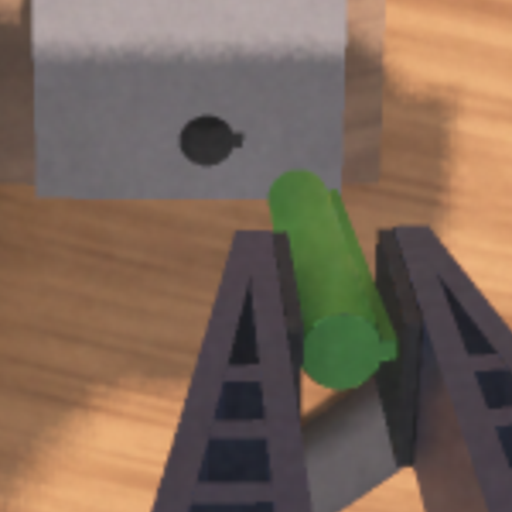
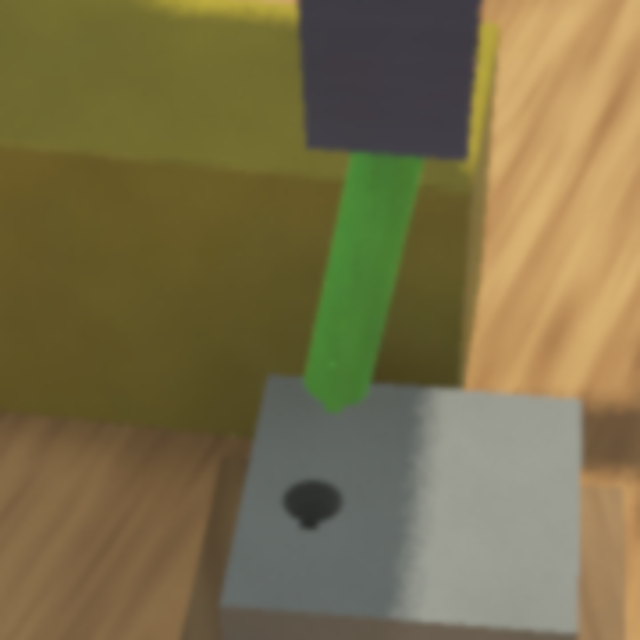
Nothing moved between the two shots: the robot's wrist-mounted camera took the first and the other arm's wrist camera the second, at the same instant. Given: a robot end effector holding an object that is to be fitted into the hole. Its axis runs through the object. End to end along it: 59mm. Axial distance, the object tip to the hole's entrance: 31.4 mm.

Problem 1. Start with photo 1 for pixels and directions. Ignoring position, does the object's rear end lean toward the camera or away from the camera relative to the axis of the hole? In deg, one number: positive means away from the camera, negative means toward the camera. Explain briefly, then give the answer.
If it were straight, the object would be seen about 25° from end-on
It's seen about 15° from end-on
Its rear end leans 25 - 15 = 10° toward the camera, so its tip points away from the camera
Answer: -10
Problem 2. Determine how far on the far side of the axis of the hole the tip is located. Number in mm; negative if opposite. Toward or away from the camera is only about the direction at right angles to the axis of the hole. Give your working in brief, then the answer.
Photo 1: tip at [297, 197], hole at [206, 141]
Photo 2: tip at [336, 385], hole at [312, 501]
Let g be the gap along the axis, d the offset away from photo 1's camera, and s the offset to the right in photo 1
s ≈ 11.7 mm
In photo 1 it looks 8.3 mm out along the axis: 0.38 g + 0.92 d - 0.06 s = 8.3
In photo 2 it looks 14.1 mm out along the axis: 0.71 g + 0.01 d - 0.7 s = 14.1
Solving: g = 31.4 mm, d = -3.2 mm
Answer: -3.2
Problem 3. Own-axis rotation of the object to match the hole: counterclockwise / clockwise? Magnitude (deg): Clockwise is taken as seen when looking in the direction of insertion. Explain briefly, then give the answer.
Across its tip, its midline runs from [262, 198] to [332, 196]
Matched to the hole, that would run from [262, 198] to [332, 196]
So it's rolled about 0°
Answer: 0°
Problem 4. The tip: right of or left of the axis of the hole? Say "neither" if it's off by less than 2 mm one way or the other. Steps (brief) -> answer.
Tip at [297, 197], hole at [206, 141]
Gap along the axis ≈ 31.4 mm
Pushed straight in, it lands at [281, 113]
Its miss has a component of 77.8 px right
Scale that way ≈ 6.64 px/mm
Offset = 77.8 / 6.64 = 11.7 mm
Answer: right
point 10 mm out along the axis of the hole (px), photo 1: [208, 166]
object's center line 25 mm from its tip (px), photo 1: [313, 251]
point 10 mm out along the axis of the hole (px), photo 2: [312, 448]
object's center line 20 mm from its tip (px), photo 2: [365, 255]
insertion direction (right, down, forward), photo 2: [-0.05, 0.70, 0.71]
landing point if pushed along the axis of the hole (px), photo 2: [335, 562]
